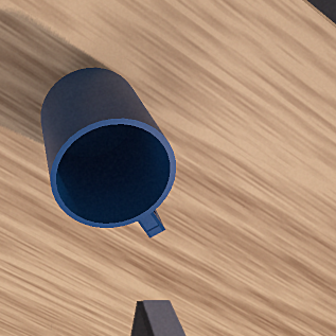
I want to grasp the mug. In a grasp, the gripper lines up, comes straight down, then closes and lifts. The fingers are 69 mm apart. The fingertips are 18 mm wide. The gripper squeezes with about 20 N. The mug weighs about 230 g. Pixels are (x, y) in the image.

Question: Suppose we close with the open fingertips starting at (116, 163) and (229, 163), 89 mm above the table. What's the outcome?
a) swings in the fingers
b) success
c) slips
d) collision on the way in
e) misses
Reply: b
